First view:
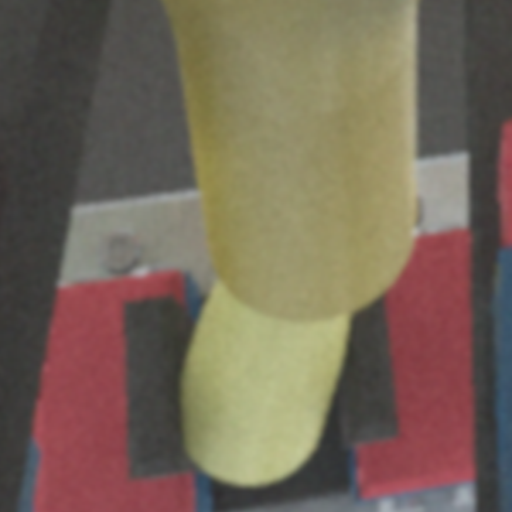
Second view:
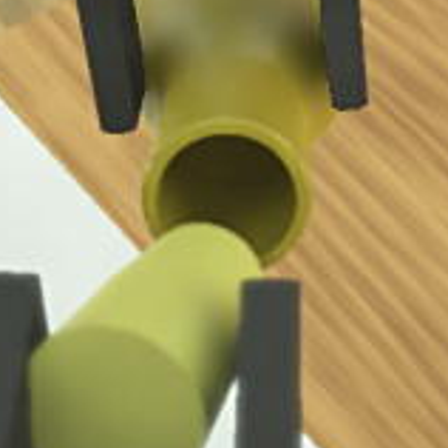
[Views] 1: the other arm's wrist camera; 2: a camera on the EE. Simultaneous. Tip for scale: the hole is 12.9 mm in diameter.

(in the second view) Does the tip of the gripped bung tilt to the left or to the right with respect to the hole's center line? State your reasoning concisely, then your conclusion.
Tip at (205, 279)
20 mm back along its center line: (123, 396)
If it were straight, that would be at (190, 402)
The difference has a component of 67.3 px to the left
At about 14.54 px/mm, that's 67.3 / 14.54 = 4.6 mm
Its back end leans asin(4.6 / 20) = 13° that way, so its tip points to the right
Answer: Right
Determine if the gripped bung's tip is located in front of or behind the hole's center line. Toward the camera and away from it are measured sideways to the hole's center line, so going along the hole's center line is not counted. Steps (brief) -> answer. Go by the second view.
The second view: tip at (205, 279), hole at (226, 201)
The first view: tip at (296, 258), hole at (312, 226)
Let g be the gap along the axis, d the offset away from the second view's camera, and s the offset to the right in the second view
s ≈ -1.2 mm
In the second view it looks 6.7 mm out along the axis: 0.36 g + 0.93 d + 0.01 s = 6.7
In the first view it looks 2.2 mm out along the axis: 0.55 g - 0.83 d - 0.08 s = 2.2
Solving: g = 9.3 mm, d = 3.6 mm
Answer: Behind
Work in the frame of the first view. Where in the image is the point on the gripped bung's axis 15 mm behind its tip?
(264, 361)
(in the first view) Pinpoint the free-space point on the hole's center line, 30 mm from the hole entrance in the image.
(327, 427)
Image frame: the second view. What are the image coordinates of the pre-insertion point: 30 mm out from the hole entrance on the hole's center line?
(212, 362)
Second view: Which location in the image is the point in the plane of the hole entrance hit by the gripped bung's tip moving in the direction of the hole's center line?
(210, 236)
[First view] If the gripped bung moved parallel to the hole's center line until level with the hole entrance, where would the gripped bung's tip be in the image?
(289, 189)
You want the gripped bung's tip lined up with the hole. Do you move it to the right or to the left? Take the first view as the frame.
Right
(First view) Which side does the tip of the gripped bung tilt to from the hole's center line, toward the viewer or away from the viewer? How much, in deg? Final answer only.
0 degrees
